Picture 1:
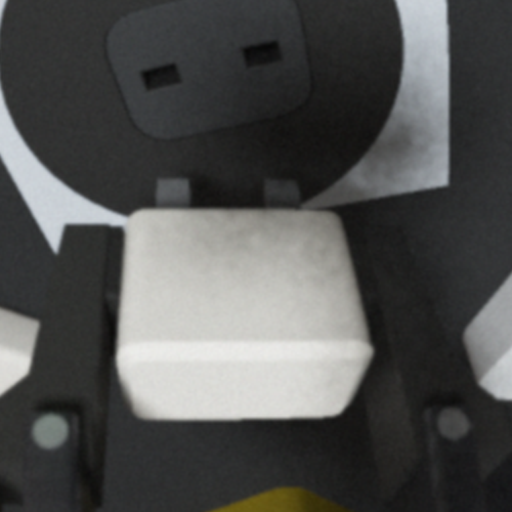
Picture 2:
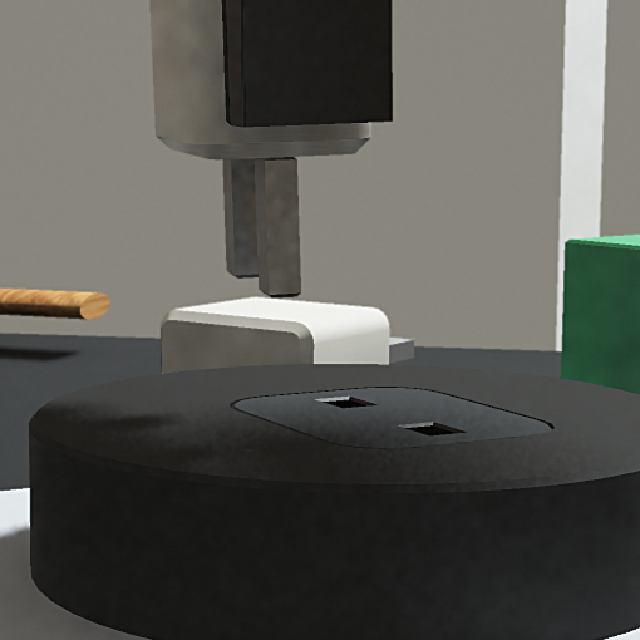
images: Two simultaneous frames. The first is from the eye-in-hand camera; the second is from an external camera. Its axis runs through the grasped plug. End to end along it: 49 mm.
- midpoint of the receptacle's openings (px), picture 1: (211, 66)
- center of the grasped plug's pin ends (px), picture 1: (226, 184)
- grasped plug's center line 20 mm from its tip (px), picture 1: (233, 256)
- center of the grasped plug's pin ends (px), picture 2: (261, 284)
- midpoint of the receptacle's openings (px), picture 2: (387, 414)
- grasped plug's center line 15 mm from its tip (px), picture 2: (257, 168)
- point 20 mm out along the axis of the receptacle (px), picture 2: (389, 266)
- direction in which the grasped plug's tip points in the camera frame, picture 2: [0.03, 0.99, 0.16]
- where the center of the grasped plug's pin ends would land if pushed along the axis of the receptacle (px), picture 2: (261, 423)
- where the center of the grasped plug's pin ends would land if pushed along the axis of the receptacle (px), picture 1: (221, 135)
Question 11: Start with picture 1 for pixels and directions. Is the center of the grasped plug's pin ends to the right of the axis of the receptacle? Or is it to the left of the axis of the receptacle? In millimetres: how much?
0.7 mm right
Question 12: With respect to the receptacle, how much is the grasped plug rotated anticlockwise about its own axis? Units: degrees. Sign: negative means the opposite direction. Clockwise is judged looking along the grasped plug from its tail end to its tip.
-15.7
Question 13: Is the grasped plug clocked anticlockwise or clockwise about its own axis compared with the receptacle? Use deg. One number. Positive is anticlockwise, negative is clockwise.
-15.7
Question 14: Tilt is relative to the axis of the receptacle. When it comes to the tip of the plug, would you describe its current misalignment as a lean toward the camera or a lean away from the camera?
Toward
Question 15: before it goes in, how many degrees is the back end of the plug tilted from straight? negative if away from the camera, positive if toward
-2.3°
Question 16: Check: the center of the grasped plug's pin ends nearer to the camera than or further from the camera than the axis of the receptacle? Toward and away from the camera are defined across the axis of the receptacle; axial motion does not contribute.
further
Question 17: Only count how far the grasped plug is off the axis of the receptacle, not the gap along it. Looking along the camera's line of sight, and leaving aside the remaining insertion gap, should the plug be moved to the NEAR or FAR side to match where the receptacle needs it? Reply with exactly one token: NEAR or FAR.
NEAR
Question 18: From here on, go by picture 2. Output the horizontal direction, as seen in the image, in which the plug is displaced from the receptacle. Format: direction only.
left
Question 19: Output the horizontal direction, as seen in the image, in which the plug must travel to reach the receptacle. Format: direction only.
right
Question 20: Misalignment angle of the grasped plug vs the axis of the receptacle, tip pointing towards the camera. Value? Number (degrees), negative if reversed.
-0.9
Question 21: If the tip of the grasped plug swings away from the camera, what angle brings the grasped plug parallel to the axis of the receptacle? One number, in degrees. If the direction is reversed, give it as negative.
-0.9
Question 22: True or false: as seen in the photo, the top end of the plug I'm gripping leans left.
True
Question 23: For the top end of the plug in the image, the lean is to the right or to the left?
left
